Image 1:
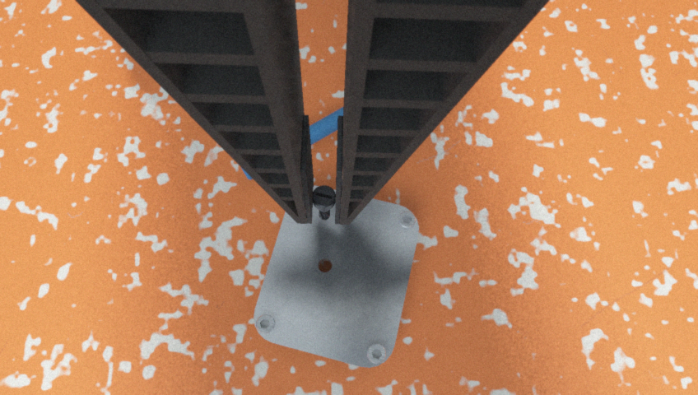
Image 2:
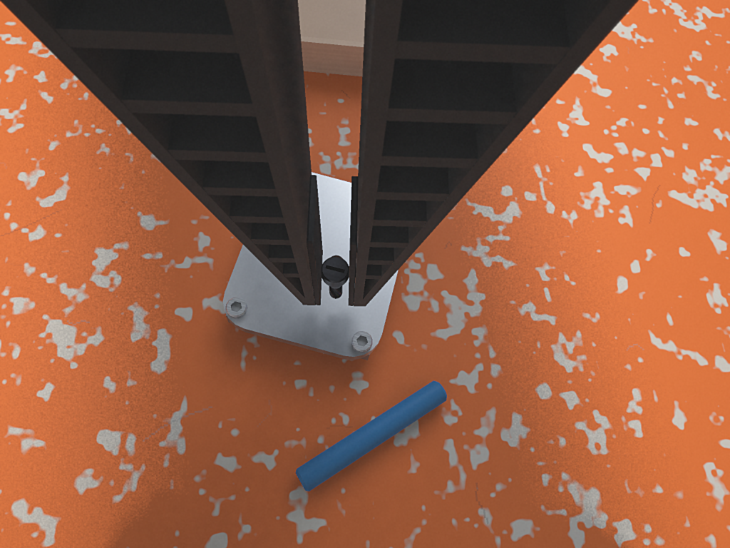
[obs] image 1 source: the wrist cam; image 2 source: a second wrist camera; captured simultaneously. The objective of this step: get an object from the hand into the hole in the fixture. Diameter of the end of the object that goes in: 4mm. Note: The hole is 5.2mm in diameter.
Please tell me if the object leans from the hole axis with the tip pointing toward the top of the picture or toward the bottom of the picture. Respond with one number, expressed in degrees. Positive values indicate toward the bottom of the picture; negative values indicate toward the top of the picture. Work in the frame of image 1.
+2

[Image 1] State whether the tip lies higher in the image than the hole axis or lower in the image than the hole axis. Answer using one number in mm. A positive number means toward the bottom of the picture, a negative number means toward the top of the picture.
-15.6

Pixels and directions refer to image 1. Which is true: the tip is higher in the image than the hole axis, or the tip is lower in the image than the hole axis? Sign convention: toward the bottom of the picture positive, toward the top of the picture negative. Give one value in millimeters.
-15.6
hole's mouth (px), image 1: (325, 265)
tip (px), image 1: (324, 215)
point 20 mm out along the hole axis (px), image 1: (321, 253)
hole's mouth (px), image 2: (336, 262)
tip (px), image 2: (335, 292)
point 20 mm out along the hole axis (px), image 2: (339, 234)
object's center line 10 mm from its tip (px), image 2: (335, 281)
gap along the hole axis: 12.5 mm
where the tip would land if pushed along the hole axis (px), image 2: (334, 306)
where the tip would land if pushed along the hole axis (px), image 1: (326, 224)
